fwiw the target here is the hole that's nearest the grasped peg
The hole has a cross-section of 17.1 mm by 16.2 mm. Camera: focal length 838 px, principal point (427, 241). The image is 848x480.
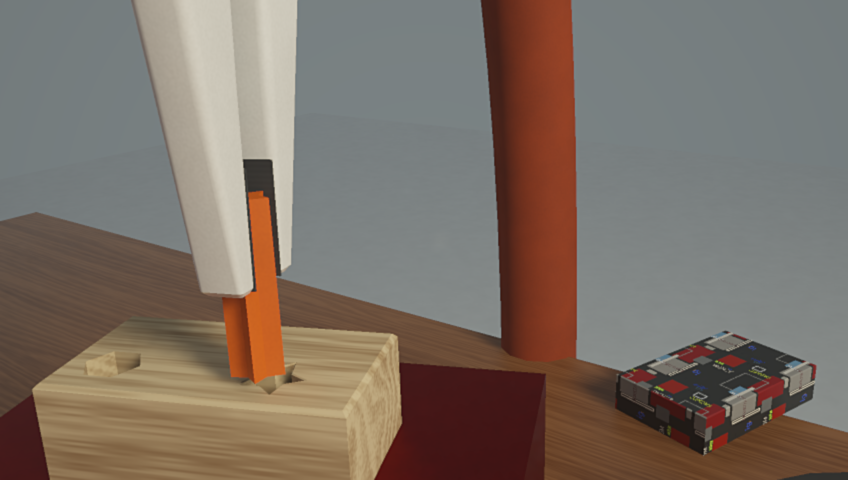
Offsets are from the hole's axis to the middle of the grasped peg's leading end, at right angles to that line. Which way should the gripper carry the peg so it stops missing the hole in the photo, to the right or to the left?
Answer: It should carry it to the right.
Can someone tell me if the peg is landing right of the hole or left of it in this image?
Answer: It's landing left of it.
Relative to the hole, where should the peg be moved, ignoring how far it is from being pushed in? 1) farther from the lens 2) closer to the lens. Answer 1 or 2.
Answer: 1
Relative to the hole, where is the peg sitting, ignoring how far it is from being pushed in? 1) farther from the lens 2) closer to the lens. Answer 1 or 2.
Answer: 2
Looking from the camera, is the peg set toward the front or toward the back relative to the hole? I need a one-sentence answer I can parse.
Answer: It is set toward the front.
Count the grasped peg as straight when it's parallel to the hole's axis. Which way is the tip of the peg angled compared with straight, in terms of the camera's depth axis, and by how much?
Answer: Toward the camera, 2°
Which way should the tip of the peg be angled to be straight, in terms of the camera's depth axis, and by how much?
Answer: Away from the camera, 2°
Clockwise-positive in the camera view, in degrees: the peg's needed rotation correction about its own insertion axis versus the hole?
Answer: -4°
